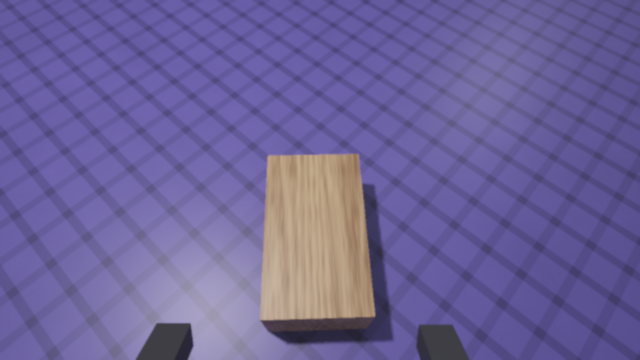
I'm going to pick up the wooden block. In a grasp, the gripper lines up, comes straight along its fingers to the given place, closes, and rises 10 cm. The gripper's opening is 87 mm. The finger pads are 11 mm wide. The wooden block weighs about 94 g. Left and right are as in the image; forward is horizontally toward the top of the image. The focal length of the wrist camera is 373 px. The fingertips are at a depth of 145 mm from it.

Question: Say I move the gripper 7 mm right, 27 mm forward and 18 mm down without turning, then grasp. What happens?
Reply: The fingers miss it, and close on air.
